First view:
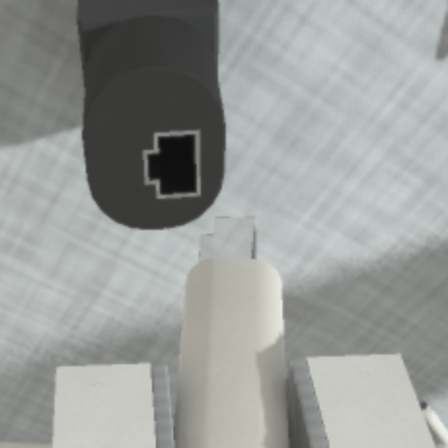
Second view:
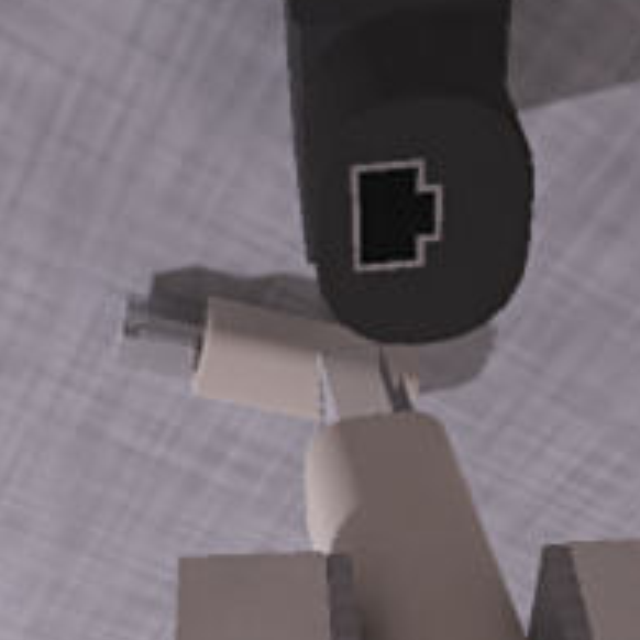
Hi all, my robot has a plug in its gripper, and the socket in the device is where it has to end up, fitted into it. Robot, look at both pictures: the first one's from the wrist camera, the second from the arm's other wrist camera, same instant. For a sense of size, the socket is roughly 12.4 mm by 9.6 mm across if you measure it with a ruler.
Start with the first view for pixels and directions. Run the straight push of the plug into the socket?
No. Swing the plug's back end 6 deg right, pivoting on its leading end. Roll it 3 deg counterclockwise, as seen from its back end. Move the plug 8.0 mm left and 1.7 mm farther from the camera. Then push it straight in.
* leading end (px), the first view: [232, 246]
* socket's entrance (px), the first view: [177, 165]
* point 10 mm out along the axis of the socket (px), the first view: [180, 192]
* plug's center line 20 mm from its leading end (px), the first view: [231, 321]
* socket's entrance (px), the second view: [388, 217]
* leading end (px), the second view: [348, 392]
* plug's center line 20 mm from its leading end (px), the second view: [384, 509]
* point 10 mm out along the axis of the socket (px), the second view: [396, 258]
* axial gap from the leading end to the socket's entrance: 32.8 mm
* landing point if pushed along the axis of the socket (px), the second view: [327, 242]
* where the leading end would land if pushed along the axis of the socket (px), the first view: [217, 150]
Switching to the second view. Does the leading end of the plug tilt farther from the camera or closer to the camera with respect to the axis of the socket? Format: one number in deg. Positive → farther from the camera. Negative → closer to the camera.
-1
